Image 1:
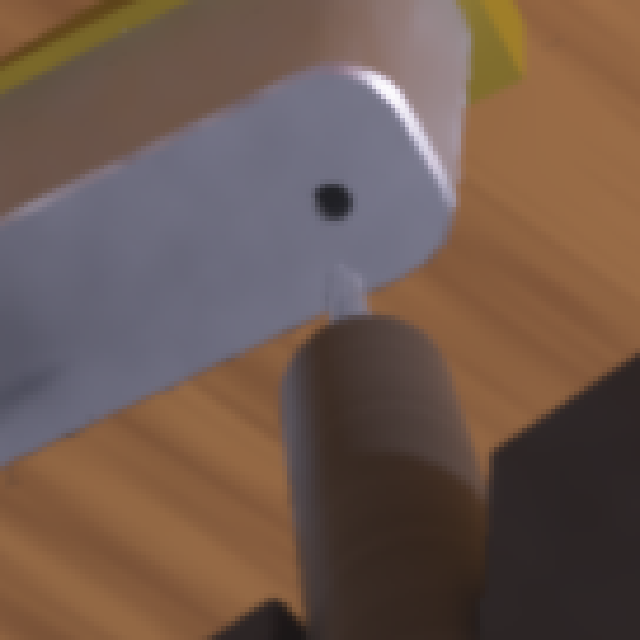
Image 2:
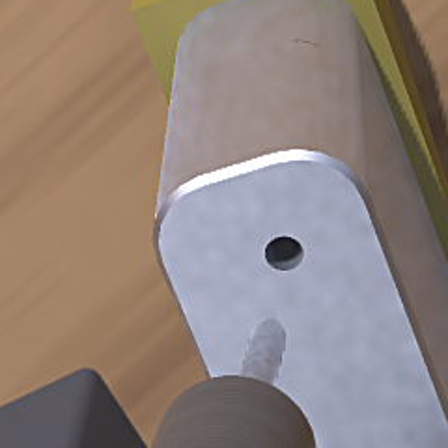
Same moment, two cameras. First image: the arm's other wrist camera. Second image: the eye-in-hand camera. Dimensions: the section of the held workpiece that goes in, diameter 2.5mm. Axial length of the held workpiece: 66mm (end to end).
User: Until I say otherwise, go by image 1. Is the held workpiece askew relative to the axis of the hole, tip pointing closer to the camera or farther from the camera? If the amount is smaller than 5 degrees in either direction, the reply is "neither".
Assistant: Farther

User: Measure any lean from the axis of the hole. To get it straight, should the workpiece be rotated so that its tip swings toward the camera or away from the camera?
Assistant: Toward the camera

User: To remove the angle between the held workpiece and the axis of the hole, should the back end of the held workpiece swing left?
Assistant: Yes

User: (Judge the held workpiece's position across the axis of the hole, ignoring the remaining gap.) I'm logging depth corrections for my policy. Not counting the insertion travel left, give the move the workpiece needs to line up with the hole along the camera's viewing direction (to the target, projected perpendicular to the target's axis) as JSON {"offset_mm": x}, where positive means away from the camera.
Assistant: {"offset_mm": 1.1}

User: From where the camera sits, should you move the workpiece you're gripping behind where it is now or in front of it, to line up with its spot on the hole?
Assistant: Behind
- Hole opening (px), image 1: [332, 202]
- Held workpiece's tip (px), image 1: [338, 268]
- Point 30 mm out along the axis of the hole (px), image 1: [286, 413]
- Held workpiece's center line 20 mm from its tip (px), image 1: [363, 381]
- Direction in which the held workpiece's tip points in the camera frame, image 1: [-0.13, -0.10, 0.99]
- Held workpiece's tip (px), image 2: [274, 318]
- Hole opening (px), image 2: [284, 253]
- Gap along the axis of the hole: 12.4 mm
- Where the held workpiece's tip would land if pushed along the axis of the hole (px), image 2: [276, 234]
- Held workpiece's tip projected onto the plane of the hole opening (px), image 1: [354, 191]

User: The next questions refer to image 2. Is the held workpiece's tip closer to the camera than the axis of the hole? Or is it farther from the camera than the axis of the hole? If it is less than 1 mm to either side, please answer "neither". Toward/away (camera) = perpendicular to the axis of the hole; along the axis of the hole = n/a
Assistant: Closer

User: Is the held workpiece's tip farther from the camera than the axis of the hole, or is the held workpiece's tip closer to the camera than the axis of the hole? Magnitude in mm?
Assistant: 1.6 mm closer
